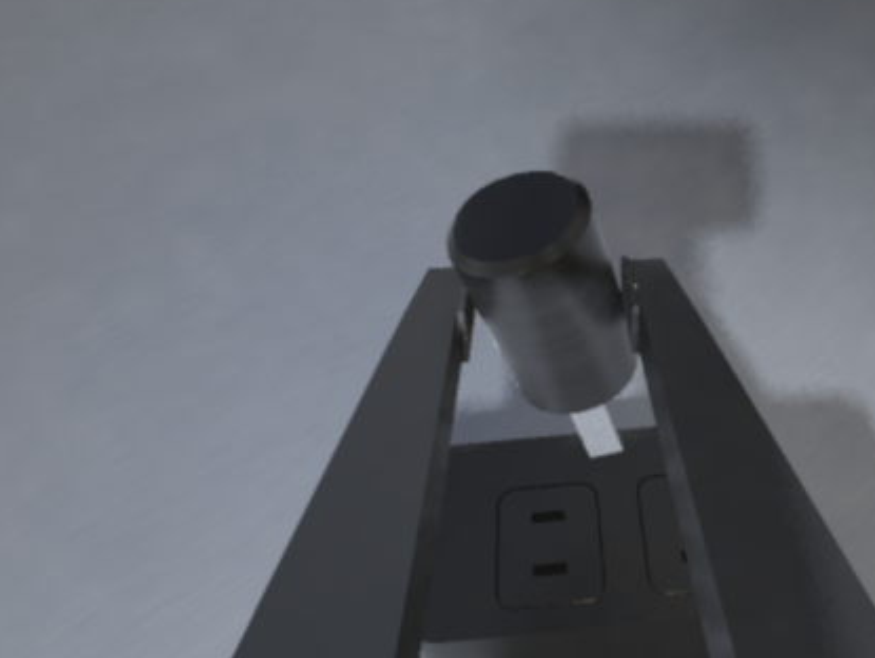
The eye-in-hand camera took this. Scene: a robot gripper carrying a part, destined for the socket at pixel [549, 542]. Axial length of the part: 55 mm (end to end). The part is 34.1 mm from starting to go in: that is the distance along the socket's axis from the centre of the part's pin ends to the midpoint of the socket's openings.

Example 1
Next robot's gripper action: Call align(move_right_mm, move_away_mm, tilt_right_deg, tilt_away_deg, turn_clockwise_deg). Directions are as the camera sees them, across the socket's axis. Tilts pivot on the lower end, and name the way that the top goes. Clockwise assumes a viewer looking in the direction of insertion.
align(-14.3, -4.7, 11, 0, 0)

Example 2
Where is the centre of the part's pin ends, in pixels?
(603, 424)

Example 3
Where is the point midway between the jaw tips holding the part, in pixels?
(547, 282)

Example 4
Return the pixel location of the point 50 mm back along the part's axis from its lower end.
(526, 240)

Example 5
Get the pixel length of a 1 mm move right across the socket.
4.5

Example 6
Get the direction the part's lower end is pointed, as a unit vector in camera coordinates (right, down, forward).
[0.24, 0.67, 0.70]

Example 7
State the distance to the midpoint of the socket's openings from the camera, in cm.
18.1 cm

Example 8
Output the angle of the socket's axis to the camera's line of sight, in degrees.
29 deg

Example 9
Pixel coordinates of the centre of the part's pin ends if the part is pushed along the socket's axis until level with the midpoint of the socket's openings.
(610, 514)

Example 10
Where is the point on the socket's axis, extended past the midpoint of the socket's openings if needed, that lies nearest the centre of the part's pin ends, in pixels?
(532, 454)

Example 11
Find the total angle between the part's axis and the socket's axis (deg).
11 deg
